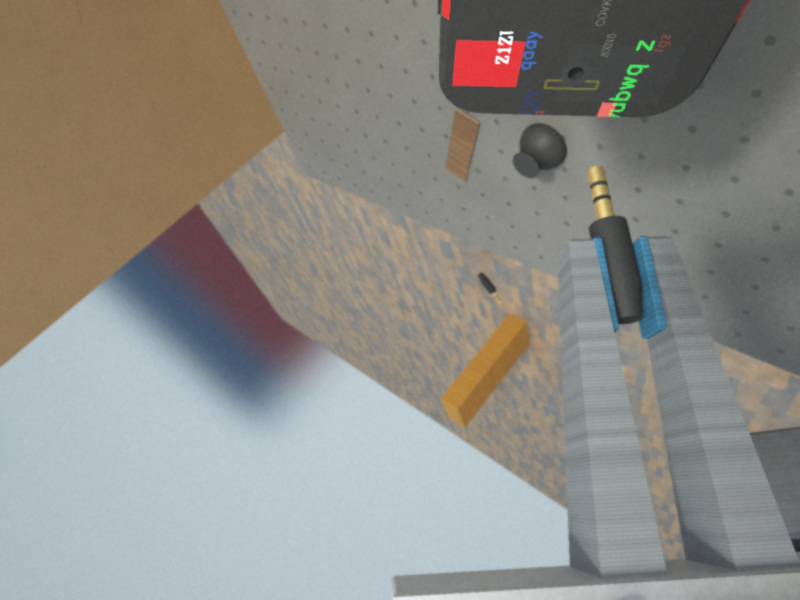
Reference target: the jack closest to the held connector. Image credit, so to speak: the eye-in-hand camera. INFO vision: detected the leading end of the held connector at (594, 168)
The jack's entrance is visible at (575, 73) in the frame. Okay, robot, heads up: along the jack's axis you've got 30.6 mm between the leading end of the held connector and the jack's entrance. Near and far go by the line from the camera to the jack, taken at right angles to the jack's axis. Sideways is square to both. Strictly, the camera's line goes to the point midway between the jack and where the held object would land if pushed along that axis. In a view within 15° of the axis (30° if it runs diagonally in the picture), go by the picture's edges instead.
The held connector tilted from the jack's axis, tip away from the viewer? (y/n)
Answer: no

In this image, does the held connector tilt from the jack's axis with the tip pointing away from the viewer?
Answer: no

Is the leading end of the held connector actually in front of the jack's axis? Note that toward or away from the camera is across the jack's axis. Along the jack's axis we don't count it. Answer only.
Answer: yes

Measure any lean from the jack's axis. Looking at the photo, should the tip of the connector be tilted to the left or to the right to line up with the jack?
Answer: To the right.

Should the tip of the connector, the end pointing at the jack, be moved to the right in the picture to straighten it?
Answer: Yes

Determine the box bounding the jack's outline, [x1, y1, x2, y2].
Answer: [567, 67, 583, 79]

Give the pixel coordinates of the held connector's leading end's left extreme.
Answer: (589, 170)

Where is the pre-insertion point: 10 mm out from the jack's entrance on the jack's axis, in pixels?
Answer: (579, 103)

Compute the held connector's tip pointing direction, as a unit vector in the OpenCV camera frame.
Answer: [-0.05, -0.92, 0.38]

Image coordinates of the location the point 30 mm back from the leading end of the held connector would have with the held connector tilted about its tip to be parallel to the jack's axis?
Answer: (612, 290)

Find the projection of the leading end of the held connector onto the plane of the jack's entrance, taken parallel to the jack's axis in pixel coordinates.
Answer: (580, 70)
